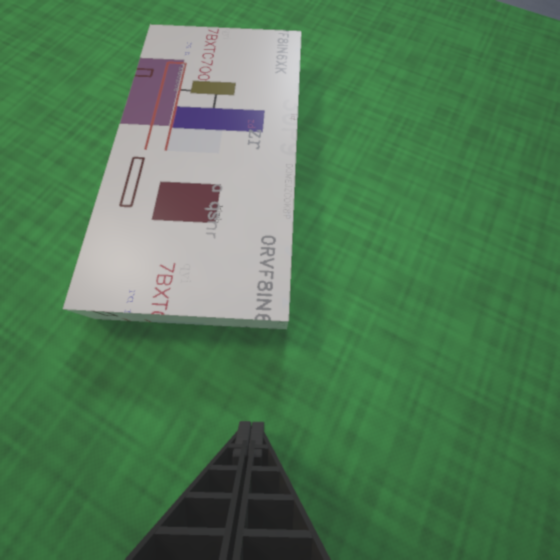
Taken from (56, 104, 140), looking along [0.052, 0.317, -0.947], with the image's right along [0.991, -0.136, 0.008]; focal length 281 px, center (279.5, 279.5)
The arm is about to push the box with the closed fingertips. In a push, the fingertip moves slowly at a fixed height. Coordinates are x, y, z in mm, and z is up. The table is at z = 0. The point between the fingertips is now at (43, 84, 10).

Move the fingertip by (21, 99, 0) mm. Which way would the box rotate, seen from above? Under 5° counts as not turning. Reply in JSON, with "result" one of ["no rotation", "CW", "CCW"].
{"result": "CCW"}

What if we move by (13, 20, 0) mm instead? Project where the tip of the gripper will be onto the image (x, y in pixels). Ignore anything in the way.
(276, 373)
